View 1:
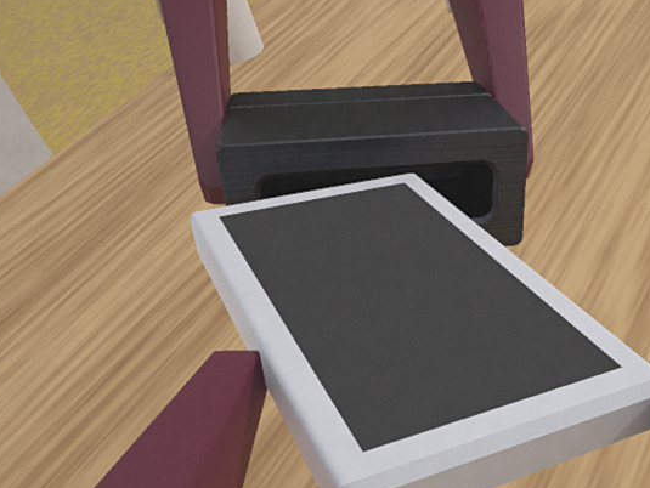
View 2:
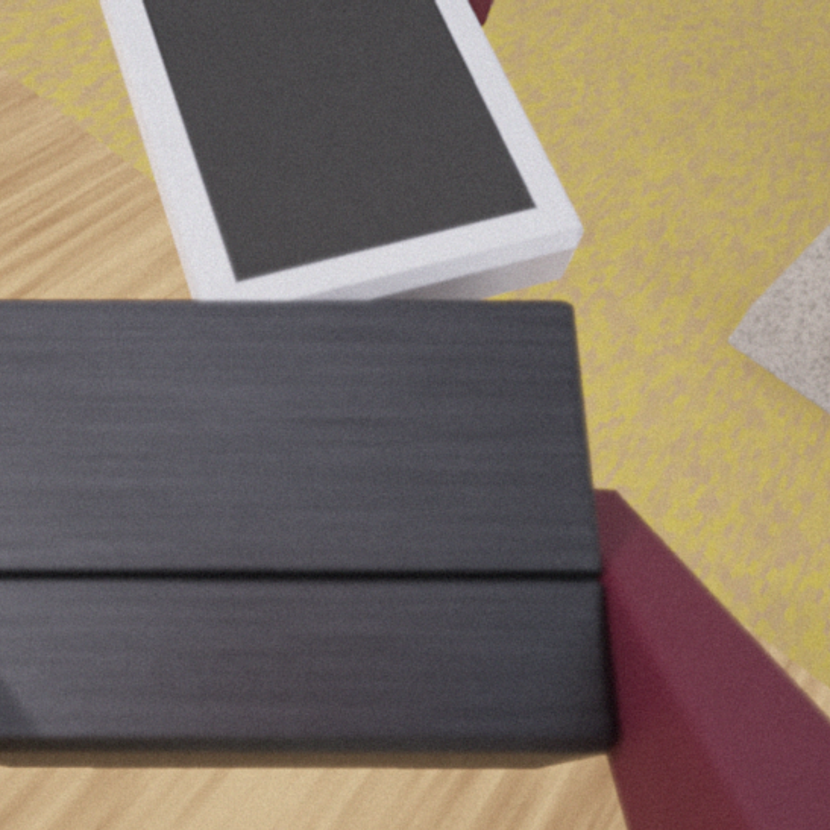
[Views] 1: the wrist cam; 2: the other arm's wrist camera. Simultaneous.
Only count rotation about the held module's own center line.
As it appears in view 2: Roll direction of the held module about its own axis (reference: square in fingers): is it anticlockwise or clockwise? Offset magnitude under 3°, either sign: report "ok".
ok
